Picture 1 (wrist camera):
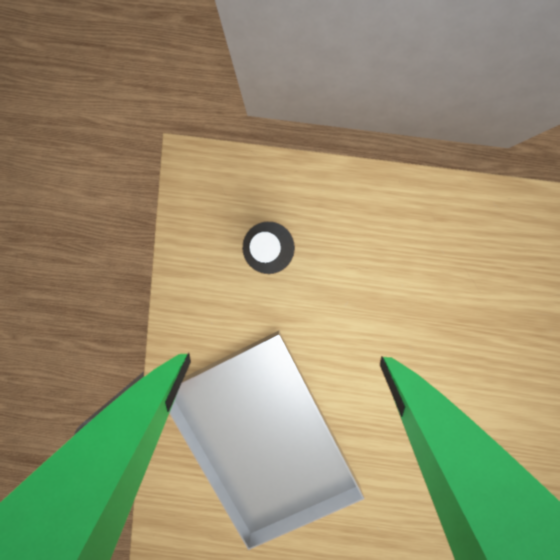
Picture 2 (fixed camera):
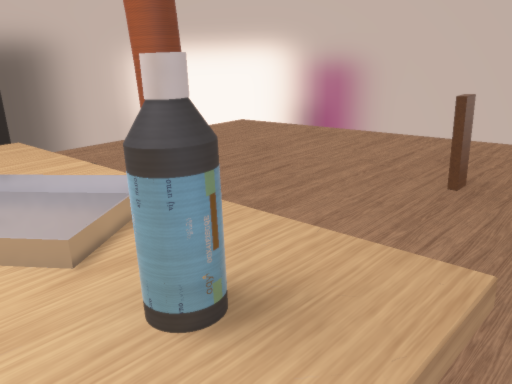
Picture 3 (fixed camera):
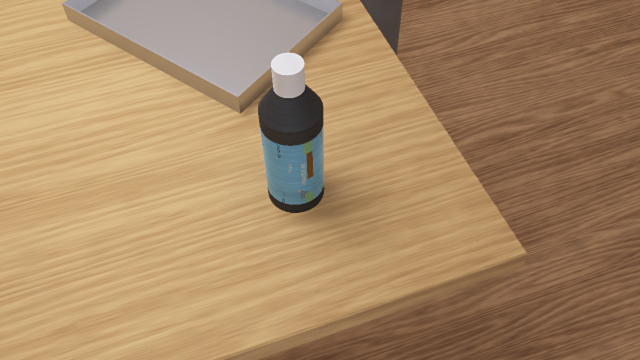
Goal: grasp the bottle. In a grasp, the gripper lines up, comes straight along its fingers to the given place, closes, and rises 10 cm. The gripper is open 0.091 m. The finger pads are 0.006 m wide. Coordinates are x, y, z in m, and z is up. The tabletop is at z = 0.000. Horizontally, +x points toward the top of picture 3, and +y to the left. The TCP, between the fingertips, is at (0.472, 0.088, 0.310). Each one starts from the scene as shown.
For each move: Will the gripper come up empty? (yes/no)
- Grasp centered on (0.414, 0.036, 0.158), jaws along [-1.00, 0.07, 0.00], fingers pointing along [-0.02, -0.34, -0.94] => no
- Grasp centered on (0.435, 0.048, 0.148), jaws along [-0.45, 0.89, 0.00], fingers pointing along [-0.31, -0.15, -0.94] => no
